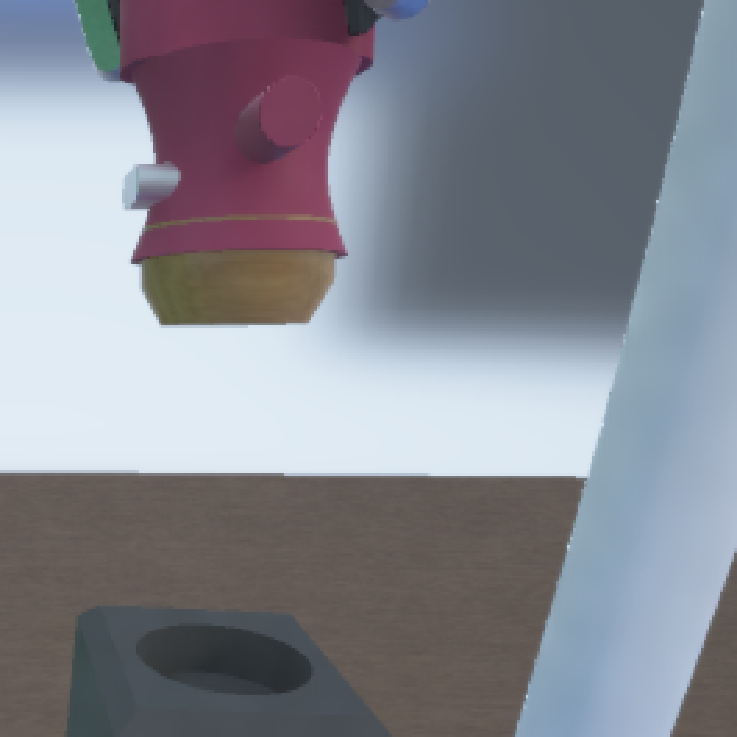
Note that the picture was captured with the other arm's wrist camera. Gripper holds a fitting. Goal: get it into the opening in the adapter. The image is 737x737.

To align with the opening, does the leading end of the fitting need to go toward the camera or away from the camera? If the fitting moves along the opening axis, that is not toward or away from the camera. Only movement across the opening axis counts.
Toward
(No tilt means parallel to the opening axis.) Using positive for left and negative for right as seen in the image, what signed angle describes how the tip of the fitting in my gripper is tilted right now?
-6°
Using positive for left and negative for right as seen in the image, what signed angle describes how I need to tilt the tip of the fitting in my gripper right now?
6°
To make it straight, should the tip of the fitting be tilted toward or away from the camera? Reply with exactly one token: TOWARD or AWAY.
AWAY
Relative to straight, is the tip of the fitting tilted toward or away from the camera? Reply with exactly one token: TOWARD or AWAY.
TOWARD
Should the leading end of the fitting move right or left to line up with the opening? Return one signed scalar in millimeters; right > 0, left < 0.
4.3
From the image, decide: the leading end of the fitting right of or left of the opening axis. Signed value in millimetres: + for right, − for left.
-4.3
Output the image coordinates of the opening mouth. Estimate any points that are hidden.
(223, 657)
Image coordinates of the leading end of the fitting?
(233, 324)
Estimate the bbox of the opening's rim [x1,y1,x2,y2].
[136, 624, 312, 695]
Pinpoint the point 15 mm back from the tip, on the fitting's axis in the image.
(240, 167)
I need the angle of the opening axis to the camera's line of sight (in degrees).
68
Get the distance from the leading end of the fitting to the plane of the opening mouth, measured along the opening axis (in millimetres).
35.4
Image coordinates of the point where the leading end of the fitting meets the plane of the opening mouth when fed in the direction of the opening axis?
(188, 636)
